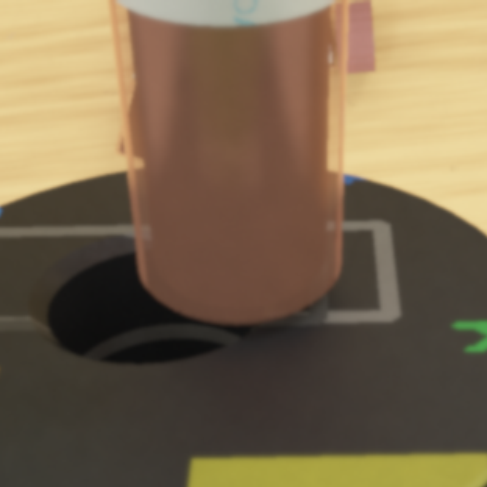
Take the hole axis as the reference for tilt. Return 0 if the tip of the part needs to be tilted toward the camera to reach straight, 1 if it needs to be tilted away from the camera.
0

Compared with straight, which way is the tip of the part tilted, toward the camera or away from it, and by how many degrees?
Away from the camera, 2°

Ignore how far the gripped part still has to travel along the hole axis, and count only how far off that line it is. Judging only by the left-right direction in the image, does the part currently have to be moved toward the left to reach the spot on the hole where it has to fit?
Yes
